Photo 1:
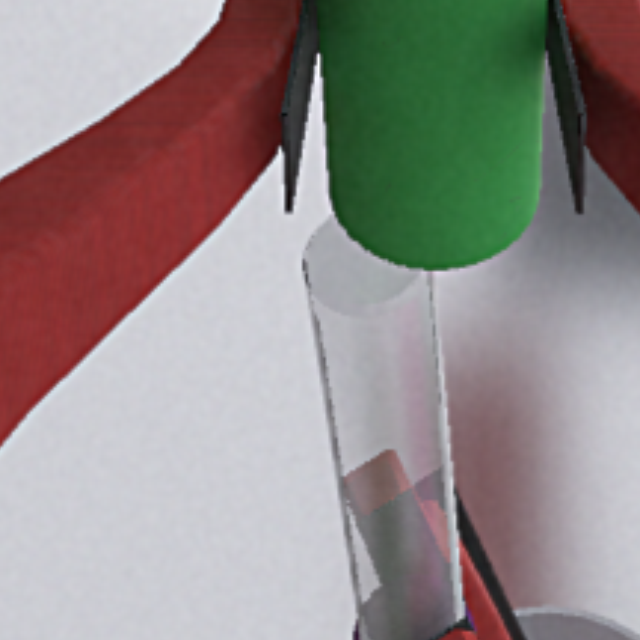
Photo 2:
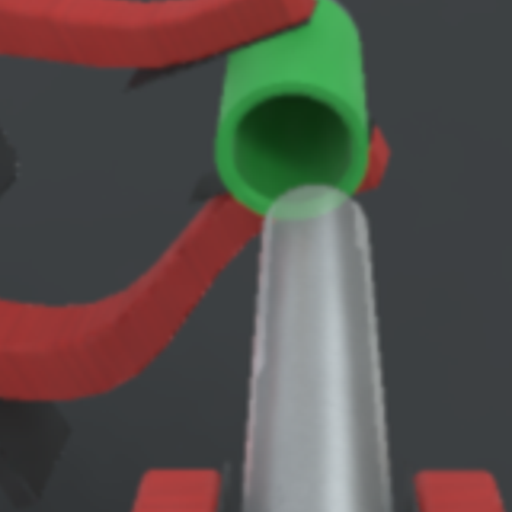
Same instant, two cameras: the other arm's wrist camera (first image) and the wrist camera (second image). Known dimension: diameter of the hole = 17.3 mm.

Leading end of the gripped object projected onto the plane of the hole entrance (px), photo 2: (315, 192)
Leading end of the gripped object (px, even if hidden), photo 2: (315, 229)
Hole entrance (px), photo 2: (291, 152)
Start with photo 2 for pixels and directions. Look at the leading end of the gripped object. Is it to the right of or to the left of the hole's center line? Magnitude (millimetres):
3.4 mm right
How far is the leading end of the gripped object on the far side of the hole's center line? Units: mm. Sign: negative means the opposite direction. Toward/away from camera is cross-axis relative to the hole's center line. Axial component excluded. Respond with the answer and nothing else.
+6.4
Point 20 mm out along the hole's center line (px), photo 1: (435, 314)
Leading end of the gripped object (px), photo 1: (367, 251)
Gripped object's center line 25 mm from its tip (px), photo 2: (315, 321)
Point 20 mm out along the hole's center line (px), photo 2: (289, 221)
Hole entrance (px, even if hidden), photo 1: (433, 179)
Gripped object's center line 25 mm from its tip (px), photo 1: (385, 399)
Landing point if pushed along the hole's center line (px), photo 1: (363, 177)
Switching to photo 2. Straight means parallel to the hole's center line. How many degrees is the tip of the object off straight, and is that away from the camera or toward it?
3°, away from the camera
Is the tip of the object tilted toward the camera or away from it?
away
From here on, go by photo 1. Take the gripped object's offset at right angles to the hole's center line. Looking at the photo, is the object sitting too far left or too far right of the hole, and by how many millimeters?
Too far left, 7.2 mm
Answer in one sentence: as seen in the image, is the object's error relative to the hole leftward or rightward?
Its error is leftward.
